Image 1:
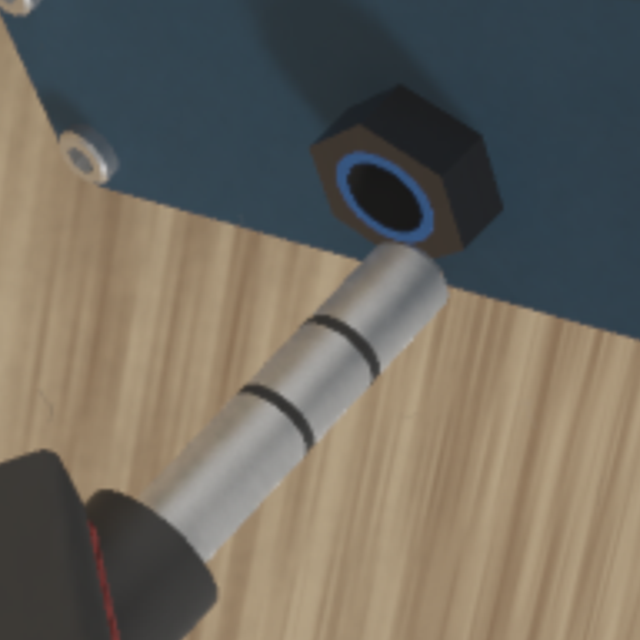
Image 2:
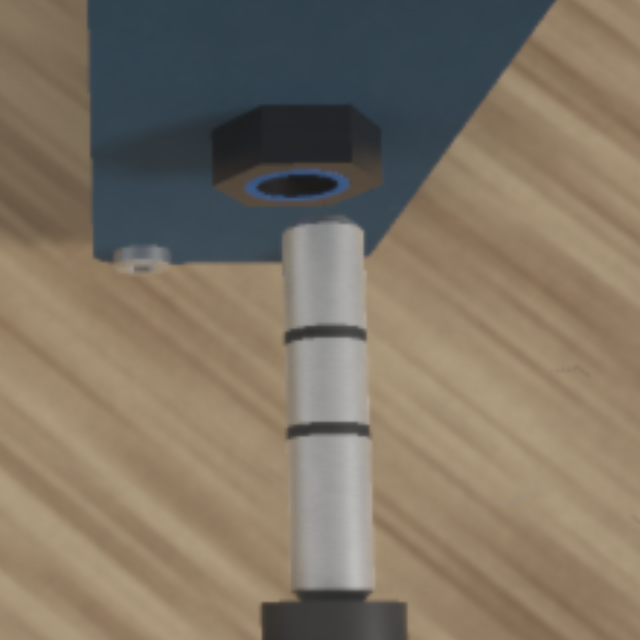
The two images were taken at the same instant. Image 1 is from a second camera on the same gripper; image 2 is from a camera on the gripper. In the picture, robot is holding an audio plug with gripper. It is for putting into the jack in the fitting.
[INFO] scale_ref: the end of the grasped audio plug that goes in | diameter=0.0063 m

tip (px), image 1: (417, 268)
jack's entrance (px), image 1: (384, 197)
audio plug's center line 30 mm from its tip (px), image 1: (153, 548)
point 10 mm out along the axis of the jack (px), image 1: (301, 280)
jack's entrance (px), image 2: (297, 185)
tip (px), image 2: (321, 222)
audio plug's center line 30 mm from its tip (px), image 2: (333, 603)
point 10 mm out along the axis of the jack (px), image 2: (300, 301)
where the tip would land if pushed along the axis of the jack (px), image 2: (320, 162)
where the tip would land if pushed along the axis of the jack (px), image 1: (458, 225)
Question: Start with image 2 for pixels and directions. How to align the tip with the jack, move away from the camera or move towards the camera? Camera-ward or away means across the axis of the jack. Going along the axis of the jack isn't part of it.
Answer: away
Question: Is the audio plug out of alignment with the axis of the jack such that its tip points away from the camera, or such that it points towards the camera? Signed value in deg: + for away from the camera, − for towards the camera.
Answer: 1
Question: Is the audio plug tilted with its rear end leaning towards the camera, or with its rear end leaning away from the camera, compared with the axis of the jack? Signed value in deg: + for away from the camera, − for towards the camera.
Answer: -1
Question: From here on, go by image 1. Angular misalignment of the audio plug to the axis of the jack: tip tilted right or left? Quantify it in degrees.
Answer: left, 1°
